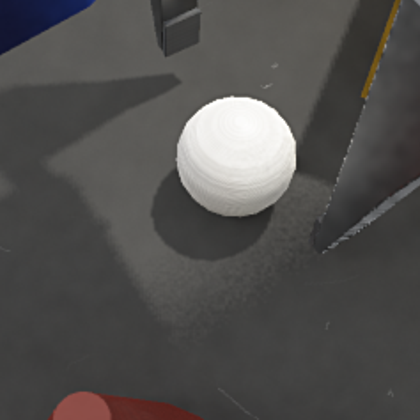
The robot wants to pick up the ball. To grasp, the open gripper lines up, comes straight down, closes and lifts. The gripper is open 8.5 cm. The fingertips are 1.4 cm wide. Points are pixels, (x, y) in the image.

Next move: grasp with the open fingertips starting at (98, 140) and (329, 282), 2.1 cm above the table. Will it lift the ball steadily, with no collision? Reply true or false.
false
